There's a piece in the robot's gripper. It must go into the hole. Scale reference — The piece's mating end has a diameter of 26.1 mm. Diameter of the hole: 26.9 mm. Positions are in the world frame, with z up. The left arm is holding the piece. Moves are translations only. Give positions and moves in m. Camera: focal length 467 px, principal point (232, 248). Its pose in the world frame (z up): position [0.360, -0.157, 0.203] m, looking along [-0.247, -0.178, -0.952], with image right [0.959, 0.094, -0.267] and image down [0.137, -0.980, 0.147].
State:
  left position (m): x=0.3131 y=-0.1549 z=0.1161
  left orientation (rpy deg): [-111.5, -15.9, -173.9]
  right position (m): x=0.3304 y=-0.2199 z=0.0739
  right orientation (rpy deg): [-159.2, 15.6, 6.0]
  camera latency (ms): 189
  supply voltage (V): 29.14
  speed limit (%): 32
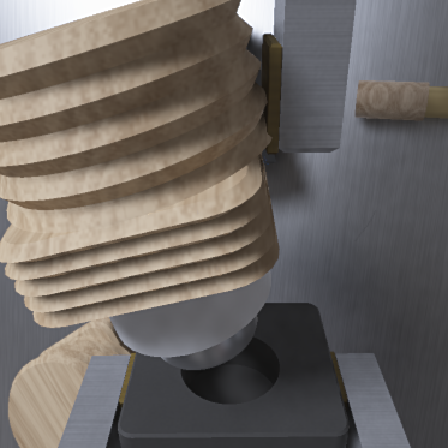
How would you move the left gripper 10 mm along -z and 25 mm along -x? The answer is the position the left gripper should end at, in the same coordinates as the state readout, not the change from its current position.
x=0.2881 y=-0.1549 z=0.1061
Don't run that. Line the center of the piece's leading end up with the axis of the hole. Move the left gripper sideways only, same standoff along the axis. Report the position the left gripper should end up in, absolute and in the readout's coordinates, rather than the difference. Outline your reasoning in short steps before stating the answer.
Now at x=0.3131 y=-0.1549 z=0.1161
Move by x=0.0043 y=0.0016 z=-0.0042
x: 0.3131 + 0.0043 = 0.3174
y: -0.1549 + 0.0016 = -0.1533
z: 0.1161 - 0.0042 = 0.1119
Answer: x=0.3174 y=-0.1533 z=0.1119
